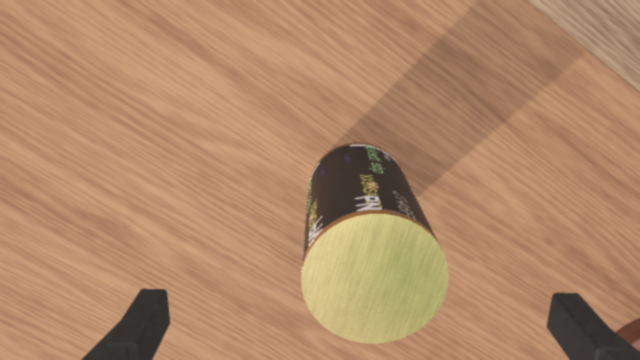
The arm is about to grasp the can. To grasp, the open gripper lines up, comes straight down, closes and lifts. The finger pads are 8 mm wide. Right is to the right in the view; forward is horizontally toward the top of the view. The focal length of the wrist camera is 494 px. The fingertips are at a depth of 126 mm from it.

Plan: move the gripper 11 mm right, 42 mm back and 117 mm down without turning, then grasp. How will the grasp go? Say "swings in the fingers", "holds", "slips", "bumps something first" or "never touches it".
holds

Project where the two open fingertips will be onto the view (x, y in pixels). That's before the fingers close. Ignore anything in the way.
[267, 248] and [458, 250]

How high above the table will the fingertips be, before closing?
91 mm

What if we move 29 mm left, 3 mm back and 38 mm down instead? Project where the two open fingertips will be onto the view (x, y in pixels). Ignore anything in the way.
[116, 249] and [410, 251]

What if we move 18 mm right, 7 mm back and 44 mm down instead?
[262, 252] and [544, 255]

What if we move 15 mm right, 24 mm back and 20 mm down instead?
[242, 337] and [555, 340]

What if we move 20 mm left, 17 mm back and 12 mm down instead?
[117, 334] and [452, 337]

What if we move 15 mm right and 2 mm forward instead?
[225, 298] and [607, 302]
